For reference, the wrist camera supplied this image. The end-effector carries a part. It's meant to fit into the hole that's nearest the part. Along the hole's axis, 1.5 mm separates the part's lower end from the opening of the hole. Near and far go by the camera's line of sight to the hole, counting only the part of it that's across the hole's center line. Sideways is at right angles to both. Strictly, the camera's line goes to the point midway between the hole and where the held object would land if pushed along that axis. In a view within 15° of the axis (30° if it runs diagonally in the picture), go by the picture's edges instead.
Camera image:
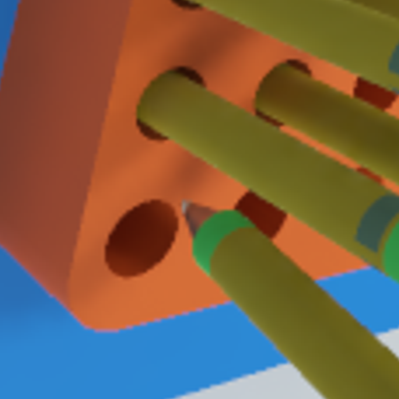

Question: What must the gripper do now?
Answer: Tilt the part's back end 4° toward the top of the picture and 4° to the far side, pivoting on its leading end. Shift the part 8 mm toward the bottom of the picture. Then push it straight in.

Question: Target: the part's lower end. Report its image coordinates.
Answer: (183,202)

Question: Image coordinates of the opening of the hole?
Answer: (142,238)

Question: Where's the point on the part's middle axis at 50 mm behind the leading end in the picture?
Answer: (316,334)

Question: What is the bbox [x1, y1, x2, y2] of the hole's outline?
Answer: [105, 199, 178, 277]

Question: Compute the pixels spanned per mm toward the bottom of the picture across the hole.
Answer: 7.0

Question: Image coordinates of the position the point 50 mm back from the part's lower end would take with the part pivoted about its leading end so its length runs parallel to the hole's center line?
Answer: (349,319)

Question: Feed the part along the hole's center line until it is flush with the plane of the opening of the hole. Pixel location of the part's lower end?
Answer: (179,199)

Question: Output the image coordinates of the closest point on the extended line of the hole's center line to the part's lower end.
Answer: (146,241)
